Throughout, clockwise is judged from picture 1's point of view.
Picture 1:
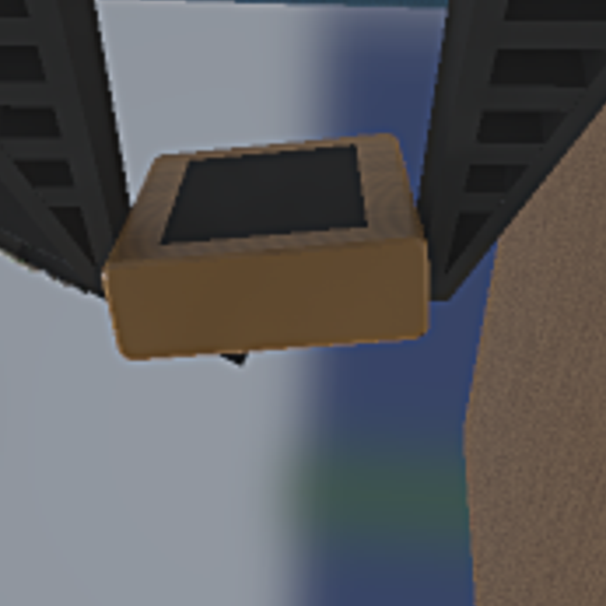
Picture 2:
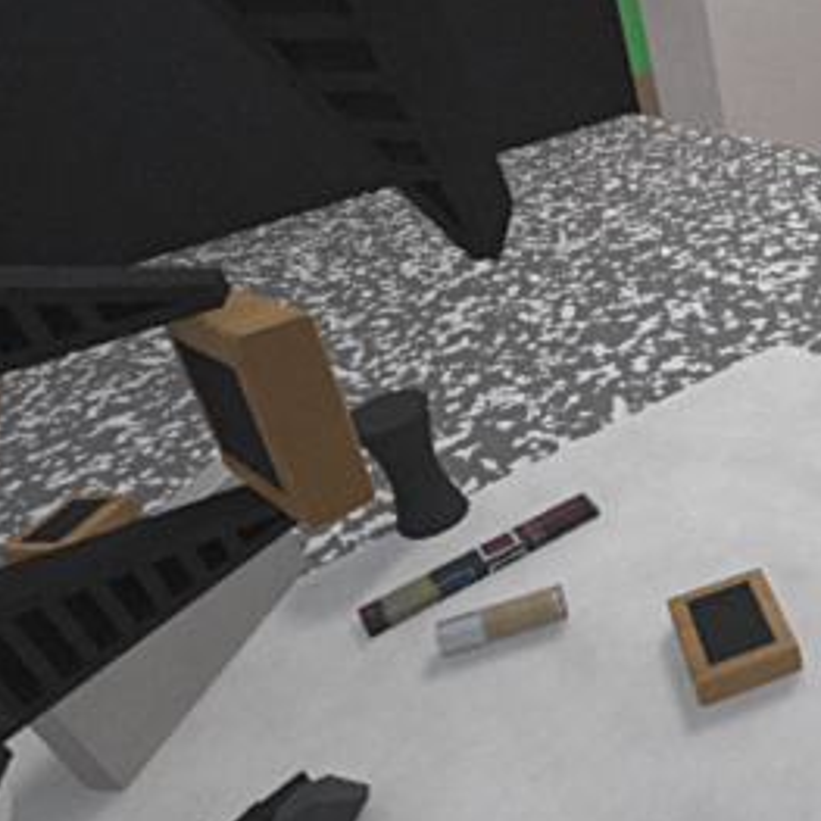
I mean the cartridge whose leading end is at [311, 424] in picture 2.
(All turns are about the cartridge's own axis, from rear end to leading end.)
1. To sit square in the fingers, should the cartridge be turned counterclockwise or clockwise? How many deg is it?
Clockwise, 6°

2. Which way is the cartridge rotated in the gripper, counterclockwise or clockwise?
Counterclockwise

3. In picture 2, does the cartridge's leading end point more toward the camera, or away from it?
Toward
